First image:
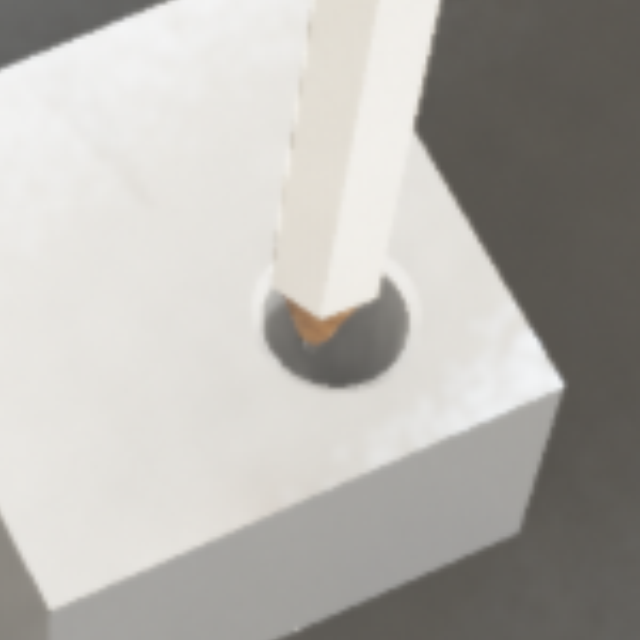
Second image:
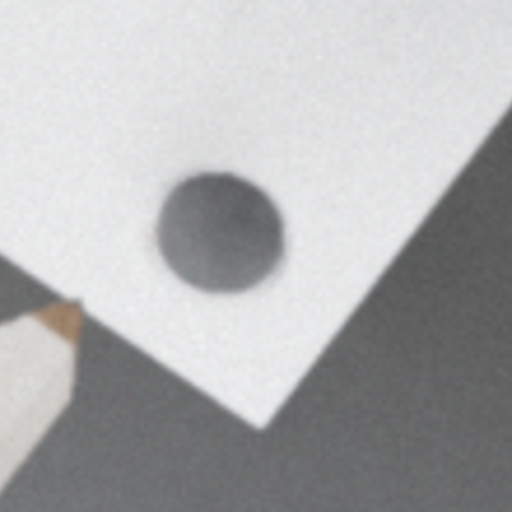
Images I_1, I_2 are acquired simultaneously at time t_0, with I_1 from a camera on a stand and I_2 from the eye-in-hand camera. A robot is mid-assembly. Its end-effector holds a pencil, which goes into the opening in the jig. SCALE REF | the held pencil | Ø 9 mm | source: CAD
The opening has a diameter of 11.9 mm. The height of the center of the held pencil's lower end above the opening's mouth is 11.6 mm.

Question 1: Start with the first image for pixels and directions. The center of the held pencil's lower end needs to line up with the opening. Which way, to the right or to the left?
Right

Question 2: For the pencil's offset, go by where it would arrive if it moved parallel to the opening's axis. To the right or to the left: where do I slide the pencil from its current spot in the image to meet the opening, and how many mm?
To the right, 1.5 mm

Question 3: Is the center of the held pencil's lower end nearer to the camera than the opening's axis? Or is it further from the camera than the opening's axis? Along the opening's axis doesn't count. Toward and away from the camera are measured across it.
Nearer
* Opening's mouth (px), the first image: (336, 315)
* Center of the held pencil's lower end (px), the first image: (310, 347)
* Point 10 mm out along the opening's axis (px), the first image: (346, 258)
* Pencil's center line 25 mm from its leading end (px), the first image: (339, 191)
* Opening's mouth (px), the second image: (216, 238)
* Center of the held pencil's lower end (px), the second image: (79, 300)
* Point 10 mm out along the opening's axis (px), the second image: (183, 281)
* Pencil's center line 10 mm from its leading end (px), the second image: (42, 346)
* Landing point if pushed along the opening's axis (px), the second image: (120, 251)
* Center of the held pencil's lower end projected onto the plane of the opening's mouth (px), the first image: (299, 411)

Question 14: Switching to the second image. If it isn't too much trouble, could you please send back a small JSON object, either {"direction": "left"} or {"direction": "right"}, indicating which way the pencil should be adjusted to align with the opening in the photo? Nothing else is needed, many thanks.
{"direction": "right"}

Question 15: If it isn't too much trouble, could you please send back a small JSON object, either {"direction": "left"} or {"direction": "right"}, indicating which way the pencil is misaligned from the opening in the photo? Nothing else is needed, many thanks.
{"direction": "left"}
